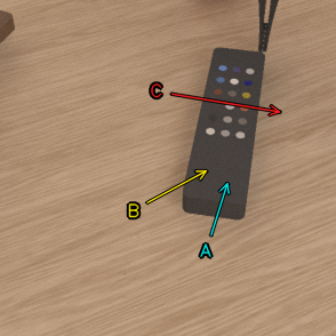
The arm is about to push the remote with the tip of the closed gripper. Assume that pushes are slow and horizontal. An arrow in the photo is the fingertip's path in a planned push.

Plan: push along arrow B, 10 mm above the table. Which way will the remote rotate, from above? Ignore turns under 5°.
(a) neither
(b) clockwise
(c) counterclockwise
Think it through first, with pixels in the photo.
The push goes from (147, 202) to (206, 171).
In the photo, it goes mostly right.
The center of mass is at (227, 124).
The push's line passes below the center of mass.
Pushing right, below the center of mass, turns it counterclockwise.
Answer: c
